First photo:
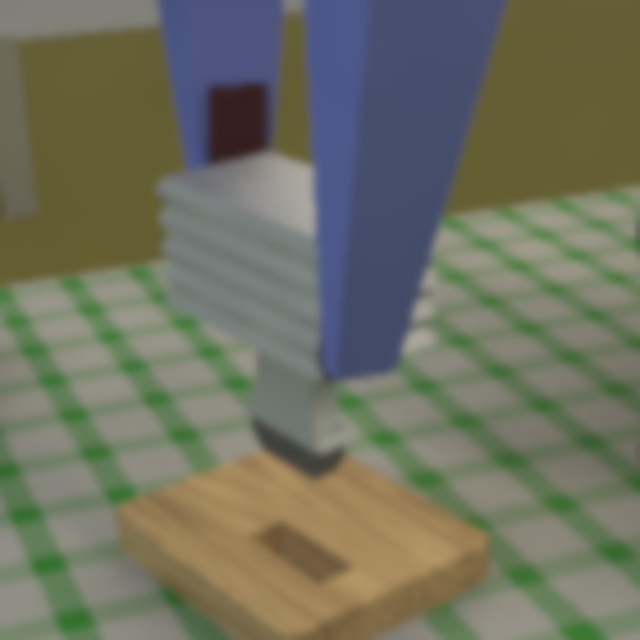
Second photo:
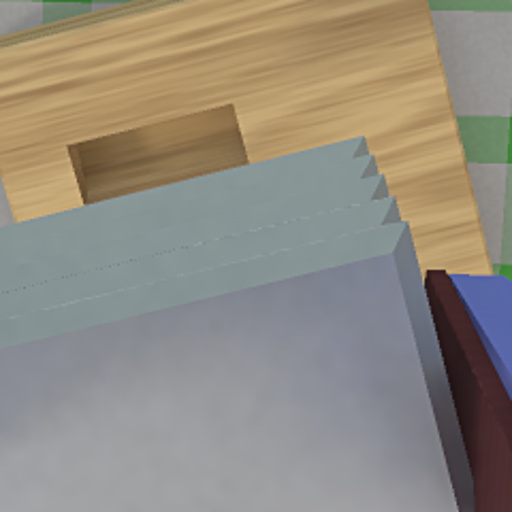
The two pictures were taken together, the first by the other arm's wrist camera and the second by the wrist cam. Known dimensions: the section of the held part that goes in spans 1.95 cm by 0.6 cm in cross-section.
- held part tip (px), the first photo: (297, 460)
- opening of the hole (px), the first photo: (300, 551)
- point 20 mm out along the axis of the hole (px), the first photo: (298, 458)
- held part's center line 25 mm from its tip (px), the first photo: (294, 333)
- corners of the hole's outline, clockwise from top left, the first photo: (247, 535), (282, 520), (355, 567), (319, 584)
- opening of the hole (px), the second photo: (158, 155)
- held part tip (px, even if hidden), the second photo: (157, 210)
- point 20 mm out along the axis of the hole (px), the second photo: (155, 212)
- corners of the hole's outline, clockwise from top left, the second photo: (66, 145), (232, 103), (249, 166), (84, 207)
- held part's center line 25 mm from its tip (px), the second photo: (153, 308)
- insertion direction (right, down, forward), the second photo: [0.02, -0.16, 0.99]
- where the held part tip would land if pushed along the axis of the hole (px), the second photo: (159, 155)
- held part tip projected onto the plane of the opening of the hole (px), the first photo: (300, 550)

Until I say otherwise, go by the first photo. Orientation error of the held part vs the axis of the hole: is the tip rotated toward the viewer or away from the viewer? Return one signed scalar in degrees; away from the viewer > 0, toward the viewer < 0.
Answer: 0

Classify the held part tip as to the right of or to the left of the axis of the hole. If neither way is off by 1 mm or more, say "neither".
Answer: neither

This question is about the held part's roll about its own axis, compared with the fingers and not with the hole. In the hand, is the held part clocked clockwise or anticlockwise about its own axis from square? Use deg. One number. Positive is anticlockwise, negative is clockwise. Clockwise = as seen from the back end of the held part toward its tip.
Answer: 16

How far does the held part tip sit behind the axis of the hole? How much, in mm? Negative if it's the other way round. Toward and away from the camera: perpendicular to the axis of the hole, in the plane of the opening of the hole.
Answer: 0
